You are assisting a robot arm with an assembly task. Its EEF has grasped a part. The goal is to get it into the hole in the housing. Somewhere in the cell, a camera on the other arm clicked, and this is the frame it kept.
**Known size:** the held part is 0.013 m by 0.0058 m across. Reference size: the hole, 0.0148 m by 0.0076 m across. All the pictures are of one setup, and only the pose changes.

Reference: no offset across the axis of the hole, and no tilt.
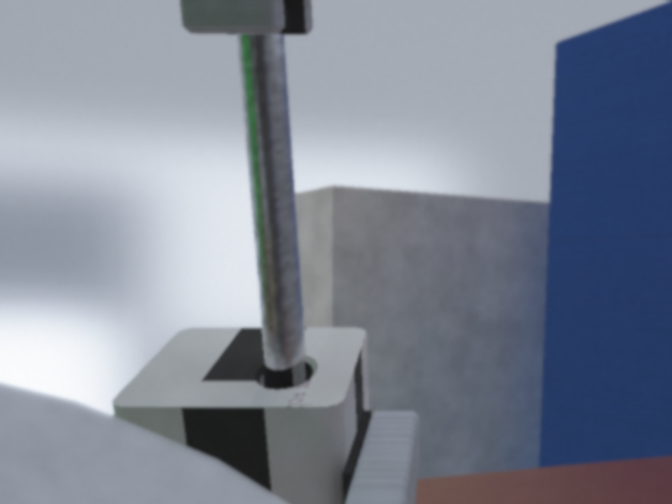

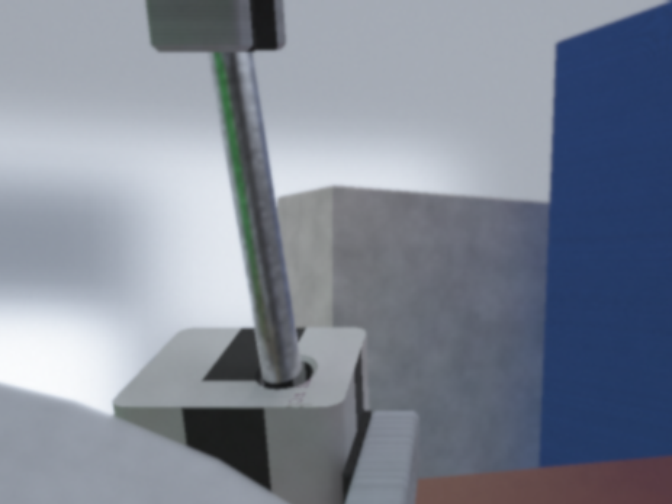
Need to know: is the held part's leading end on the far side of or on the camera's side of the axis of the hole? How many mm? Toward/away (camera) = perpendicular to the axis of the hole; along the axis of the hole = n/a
camera's side, 3 mm
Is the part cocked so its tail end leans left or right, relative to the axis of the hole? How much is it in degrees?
left, 5°
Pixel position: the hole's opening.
(286, 371)
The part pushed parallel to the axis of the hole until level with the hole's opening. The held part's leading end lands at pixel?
(282, 377)
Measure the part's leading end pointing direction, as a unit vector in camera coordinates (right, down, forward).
[0.10, 0.95, 0.31]

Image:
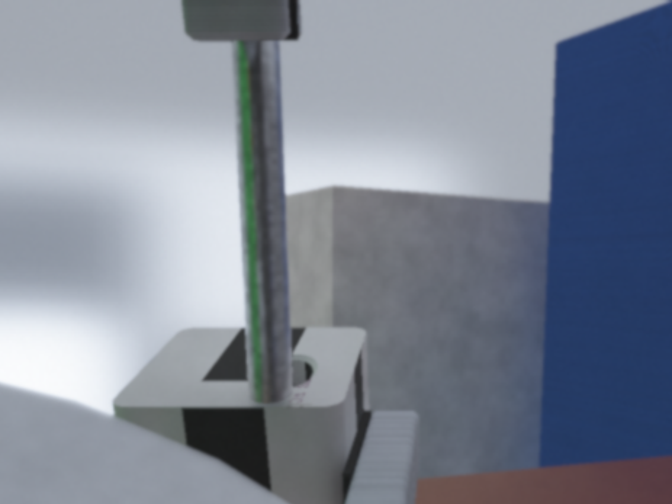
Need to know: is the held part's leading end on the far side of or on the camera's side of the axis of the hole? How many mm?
camera's side, 15 mm
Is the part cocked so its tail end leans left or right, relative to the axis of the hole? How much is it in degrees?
right, 2°
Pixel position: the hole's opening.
(286, 371)
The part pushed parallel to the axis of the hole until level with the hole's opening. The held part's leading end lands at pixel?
(272, 408)
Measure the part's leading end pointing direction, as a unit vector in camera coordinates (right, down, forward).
[-0.01, 0.97, 0.25]

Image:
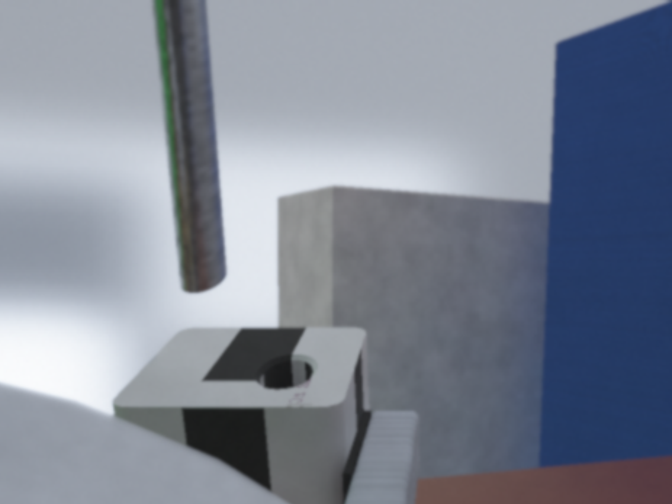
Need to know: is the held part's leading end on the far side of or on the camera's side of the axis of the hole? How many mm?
camera's side, 4 mm
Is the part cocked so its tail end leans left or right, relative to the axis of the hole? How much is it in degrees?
right, 1°
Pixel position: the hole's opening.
(286, 371)
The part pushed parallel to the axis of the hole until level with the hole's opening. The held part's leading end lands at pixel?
(215, 386)
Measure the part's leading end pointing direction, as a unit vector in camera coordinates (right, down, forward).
[-0.05, 0.88, 0.47]

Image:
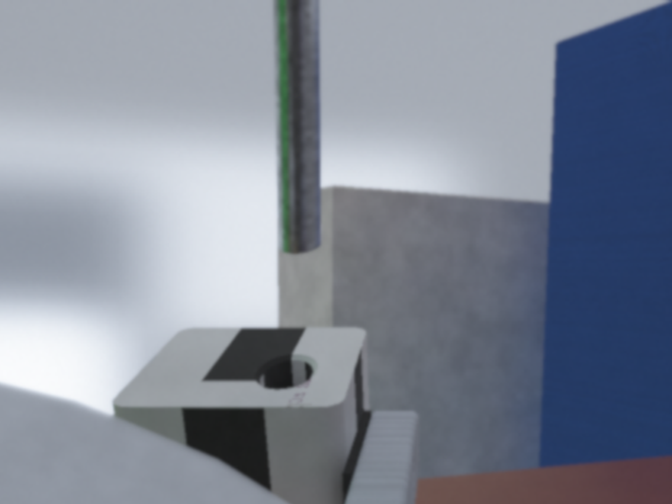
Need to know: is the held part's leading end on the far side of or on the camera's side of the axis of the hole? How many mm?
camera's side, 1 mm
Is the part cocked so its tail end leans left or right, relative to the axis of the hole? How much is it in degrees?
right, 3°
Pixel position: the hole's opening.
(286, 371)
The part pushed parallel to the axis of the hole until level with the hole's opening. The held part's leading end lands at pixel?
(308, 371)
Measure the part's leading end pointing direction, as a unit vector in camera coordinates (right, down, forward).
[-0.05, 0.92, 0.39]

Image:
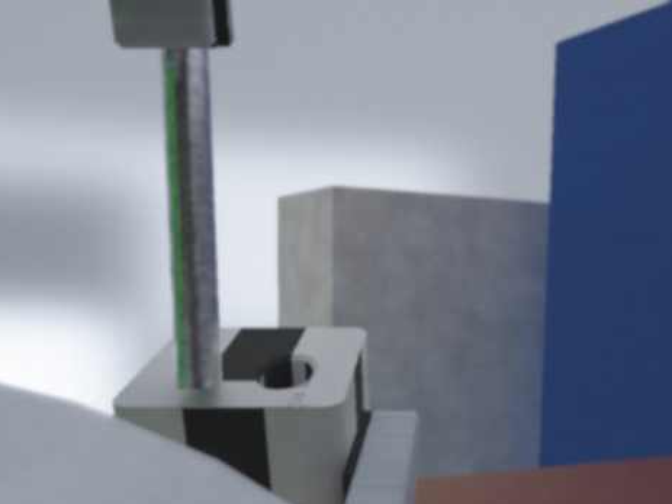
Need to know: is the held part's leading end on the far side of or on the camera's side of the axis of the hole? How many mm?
camera's side, 10 mm
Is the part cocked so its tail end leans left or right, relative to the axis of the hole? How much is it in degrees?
right, 3°
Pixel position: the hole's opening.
(286, 371)
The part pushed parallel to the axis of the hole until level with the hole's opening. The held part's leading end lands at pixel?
(201, 401)
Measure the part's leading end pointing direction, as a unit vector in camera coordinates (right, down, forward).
[0.00, 0.99, 0.14]

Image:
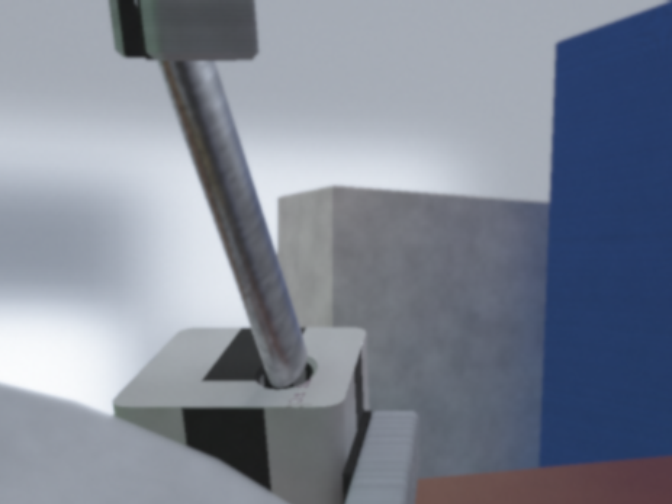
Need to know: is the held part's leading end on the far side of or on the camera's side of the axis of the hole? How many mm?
camera's side, 2 mm
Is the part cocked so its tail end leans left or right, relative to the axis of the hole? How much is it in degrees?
left, 12°
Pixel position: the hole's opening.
(286, 371)
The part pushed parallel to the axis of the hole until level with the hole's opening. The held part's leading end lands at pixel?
(289, 374)
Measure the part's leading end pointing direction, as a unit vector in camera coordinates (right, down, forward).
[0.17, 0.80, 0.58]

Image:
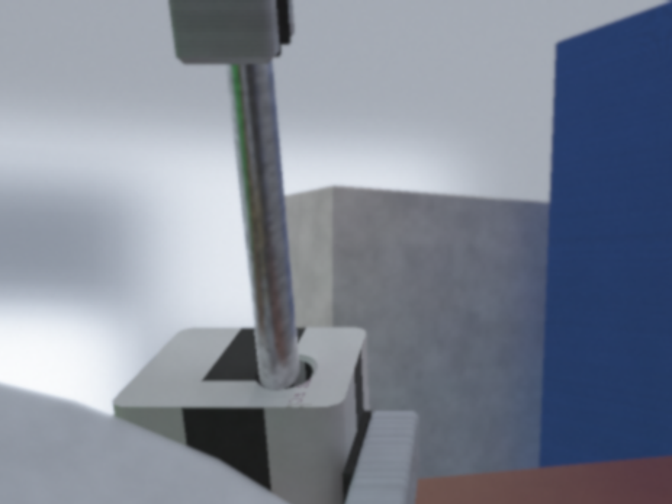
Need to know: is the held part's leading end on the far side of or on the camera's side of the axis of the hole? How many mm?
camera's side, 2 mm
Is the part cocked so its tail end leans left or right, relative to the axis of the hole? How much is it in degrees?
left, 1°
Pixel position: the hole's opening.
(286, 371)
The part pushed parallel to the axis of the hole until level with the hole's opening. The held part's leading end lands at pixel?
(280, 376)
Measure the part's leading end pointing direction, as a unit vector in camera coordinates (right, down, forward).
[0.00, 0.88, 0.47]
